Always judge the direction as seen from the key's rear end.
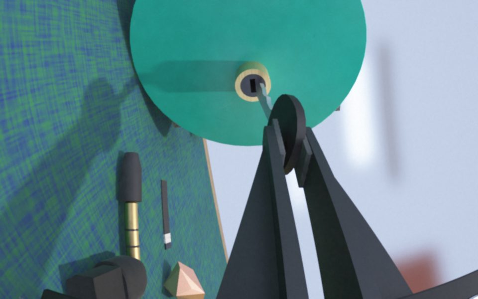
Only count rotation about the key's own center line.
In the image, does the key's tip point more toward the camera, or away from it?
away
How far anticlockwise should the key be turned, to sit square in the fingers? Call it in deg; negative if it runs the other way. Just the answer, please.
12
